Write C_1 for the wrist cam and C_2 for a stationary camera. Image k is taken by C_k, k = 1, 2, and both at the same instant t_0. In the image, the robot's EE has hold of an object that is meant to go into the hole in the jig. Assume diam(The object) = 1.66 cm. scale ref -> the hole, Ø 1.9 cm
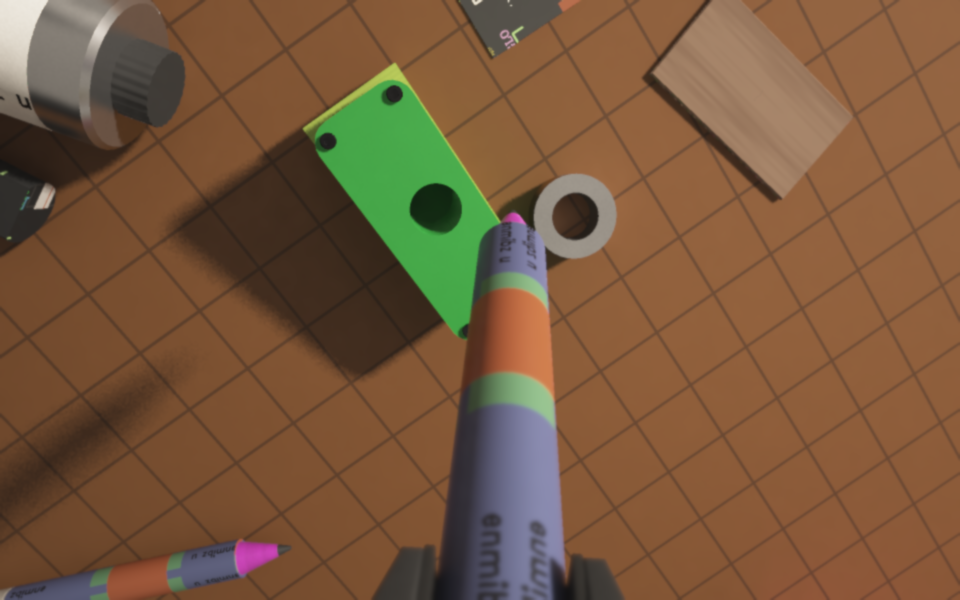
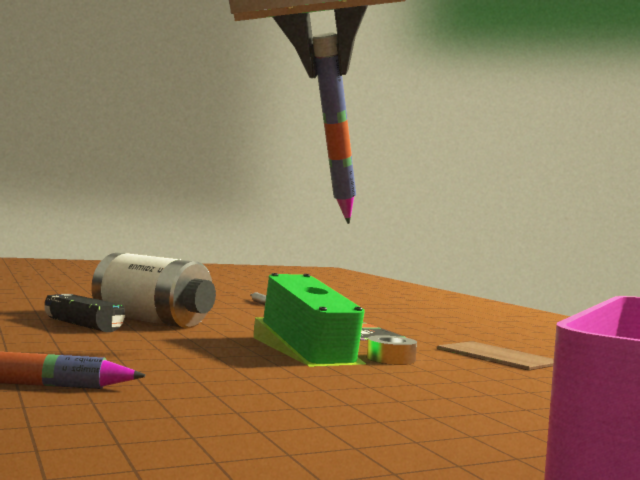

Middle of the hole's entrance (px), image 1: [436, 209]
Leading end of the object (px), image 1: [512, 212]
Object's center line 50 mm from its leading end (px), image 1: [509, 316]
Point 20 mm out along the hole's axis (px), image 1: [442, 220]
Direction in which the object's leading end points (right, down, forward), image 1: [0.05, -0.55, 0.83]
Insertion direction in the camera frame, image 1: [-0.19, -0.31, 0.93]
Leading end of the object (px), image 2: [348, 223]
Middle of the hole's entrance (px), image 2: [315, 290]
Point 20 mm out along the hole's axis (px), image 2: [319, 264]
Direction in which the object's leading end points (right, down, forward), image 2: [0.13, 0.91, 0.39]
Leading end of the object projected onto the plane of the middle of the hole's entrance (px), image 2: [338, 291]
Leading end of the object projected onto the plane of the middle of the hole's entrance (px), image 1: [480, 186]
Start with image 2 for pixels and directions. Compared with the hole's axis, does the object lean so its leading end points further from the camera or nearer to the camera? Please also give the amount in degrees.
Further, 14 deg
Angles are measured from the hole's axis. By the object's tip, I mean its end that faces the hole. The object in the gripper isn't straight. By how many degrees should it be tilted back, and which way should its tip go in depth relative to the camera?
14°, tip toward the camera
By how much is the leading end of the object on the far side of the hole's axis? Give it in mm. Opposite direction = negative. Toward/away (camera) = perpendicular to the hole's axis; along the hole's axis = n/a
6
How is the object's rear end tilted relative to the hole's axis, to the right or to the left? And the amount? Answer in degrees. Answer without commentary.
Left, 15 deg
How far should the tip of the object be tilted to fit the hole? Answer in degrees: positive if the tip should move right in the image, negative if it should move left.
-15°
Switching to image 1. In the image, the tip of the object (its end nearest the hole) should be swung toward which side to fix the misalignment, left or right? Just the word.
left
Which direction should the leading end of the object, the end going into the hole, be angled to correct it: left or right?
left
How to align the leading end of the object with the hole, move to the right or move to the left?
Left
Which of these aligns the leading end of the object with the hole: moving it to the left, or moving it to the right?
Left
